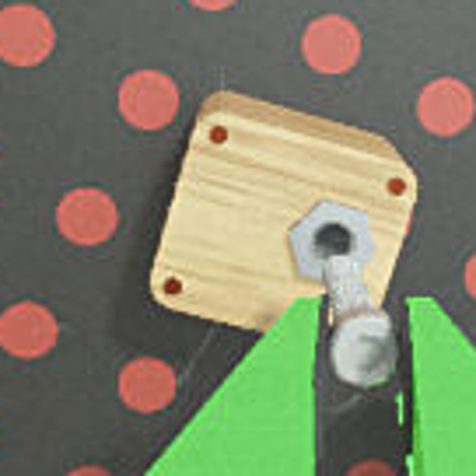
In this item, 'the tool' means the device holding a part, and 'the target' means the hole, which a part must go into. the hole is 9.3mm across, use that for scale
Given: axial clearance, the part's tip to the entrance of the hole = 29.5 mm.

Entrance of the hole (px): (333, 243)
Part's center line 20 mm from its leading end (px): (350, 305)
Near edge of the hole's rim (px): (327, 225)
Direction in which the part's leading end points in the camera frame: [-0.13, -0.18, 0.98]
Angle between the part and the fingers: 11°
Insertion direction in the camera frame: [-0.12, -0.18, 0.98]
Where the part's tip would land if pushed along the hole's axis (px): (328, 233)
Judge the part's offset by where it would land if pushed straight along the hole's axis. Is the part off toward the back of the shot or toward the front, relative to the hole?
Toward the front
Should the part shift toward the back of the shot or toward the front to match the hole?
Toward the back
